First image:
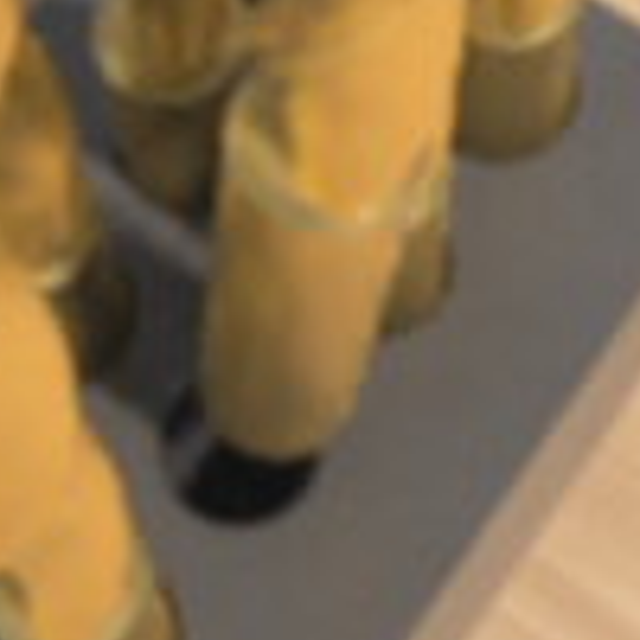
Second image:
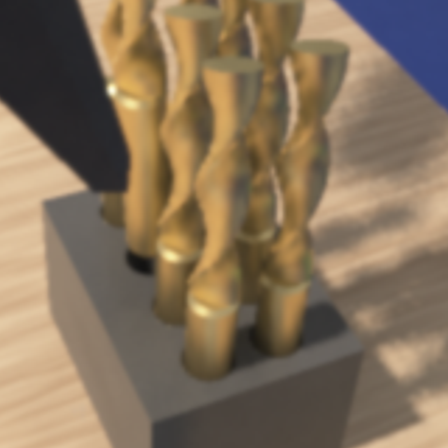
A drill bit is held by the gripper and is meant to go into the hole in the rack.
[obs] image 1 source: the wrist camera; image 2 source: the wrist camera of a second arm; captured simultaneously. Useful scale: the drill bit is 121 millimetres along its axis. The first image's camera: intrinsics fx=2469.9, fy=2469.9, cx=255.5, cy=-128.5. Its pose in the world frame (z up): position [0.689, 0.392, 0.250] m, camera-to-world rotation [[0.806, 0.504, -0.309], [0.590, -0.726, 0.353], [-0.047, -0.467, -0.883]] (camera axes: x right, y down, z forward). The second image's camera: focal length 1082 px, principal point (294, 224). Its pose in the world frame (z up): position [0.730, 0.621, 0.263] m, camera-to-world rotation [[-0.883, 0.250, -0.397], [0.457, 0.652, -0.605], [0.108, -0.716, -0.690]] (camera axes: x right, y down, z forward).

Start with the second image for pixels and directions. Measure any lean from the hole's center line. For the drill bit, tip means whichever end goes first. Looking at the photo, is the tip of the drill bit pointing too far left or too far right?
It's pointing too far right.

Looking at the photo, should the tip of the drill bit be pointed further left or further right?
It should be pointed further left.

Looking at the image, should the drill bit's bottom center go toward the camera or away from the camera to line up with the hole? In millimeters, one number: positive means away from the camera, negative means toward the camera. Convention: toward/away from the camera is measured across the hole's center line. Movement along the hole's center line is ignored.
4

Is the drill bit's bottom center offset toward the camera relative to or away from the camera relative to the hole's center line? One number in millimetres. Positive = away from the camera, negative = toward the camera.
-4

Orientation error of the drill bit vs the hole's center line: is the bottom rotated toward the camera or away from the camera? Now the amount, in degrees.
Away, 5°

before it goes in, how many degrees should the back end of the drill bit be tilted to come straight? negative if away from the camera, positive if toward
-5°
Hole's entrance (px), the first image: (237, 442)
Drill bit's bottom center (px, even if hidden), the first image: (276, 383)
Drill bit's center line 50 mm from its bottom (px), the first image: (324, 155)
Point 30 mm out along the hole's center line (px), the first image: (215, 332)
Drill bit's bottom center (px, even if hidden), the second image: (150, 241)
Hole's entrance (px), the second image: (150, 256)
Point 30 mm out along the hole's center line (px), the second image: (152, 174)
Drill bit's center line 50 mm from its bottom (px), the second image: (142, 101)
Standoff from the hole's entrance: 10 mm
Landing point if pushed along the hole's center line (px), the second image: (150, 267)
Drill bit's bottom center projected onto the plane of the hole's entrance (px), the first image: (281, 417)
